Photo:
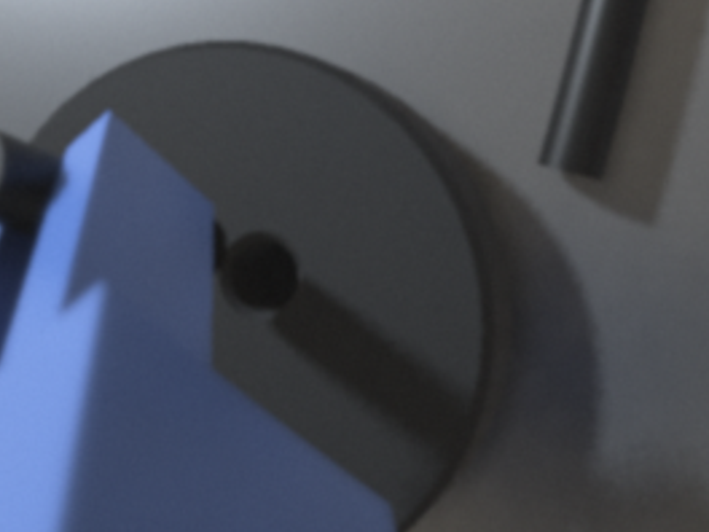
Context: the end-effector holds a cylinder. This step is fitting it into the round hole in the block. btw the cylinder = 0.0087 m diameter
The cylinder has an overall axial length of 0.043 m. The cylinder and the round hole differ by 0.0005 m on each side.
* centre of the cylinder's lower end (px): (195, 247)
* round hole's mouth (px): (260, 276)
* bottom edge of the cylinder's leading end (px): (194, 282)
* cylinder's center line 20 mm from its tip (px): (105, 217)
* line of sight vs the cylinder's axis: 31°
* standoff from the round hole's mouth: 0.99 cm
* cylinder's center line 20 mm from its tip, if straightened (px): (111, 248)
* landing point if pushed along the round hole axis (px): (229, 247)
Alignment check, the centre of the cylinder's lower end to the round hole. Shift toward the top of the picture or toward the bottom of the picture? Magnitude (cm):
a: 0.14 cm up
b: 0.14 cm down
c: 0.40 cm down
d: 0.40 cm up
c
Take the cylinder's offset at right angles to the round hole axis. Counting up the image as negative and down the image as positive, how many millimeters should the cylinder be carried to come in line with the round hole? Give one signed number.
+4.0 mm
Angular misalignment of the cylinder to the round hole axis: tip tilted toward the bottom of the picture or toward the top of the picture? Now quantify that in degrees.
10° down
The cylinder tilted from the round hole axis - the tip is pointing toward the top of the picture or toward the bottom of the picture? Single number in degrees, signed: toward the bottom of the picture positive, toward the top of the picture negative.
+10
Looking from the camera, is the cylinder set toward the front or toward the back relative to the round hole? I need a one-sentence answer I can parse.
It is set toward the back.
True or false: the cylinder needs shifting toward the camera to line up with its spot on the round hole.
True
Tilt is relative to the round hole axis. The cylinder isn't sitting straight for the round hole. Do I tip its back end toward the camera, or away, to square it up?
Toward
